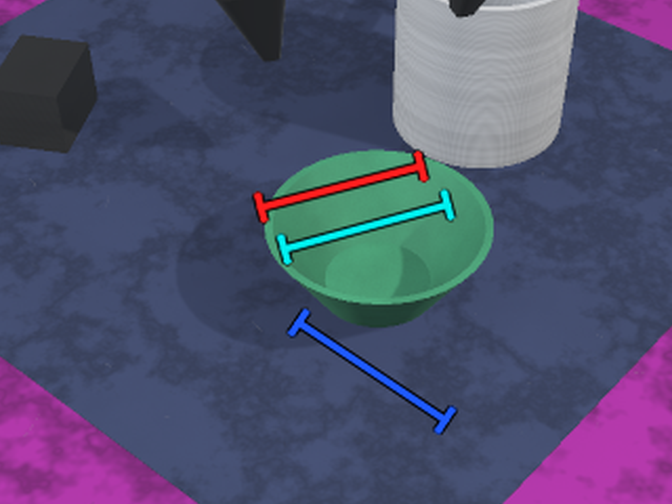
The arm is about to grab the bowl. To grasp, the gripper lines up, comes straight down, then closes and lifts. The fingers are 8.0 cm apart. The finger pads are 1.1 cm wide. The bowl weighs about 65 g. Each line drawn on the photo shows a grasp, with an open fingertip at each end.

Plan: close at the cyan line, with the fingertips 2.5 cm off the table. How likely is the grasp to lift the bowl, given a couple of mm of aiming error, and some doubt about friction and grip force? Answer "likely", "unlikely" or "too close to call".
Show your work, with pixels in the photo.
Open fingertips: (284, 249) and (447, 204)
Way in: a finger hits the bowl at (270, 224).
Answer: unlikely
